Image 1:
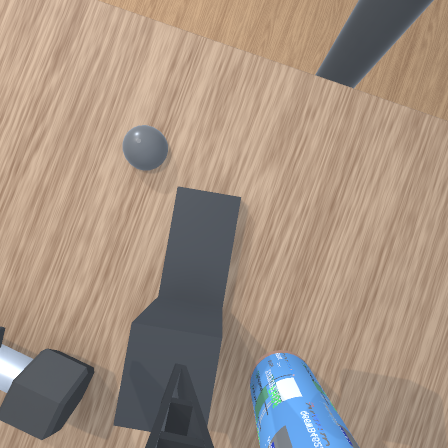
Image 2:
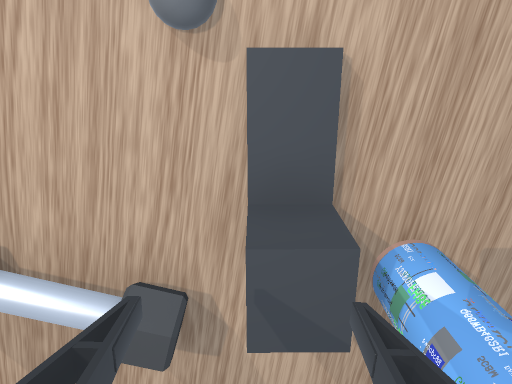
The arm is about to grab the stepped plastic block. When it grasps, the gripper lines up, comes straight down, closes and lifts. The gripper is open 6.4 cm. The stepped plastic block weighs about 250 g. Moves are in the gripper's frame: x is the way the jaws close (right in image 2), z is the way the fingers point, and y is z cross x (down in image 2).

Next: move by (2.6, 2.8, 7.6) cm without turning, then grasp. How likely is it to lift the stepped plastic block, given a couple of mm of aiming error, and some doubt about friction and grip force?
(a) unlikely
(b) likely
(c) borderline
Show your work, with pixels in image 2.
Open fingertips: (236, 264) and (354, 267)
Their height above the table: 4.8 cm
Way in: clear.
The fingers overlap it by 2.3 cm from their tips.
Width at the pads: 5.2 cm
Once gripped, the pads press on it head-on.
Weight: about 250 g
Center of mass: (292, 238), 0.7 cm horizontally from the middle of where it's gripped
The pads can hold that.
Answer: b

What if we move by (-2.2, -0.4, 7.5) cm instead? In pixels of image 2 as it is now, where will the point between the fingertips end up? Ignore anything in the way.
(207, 207)

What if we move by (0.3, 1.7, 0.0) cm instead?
(253, 353)

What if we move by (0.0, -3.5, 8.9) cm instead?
(252, 143)

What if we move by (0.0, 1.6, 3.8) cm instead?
(247, 284)
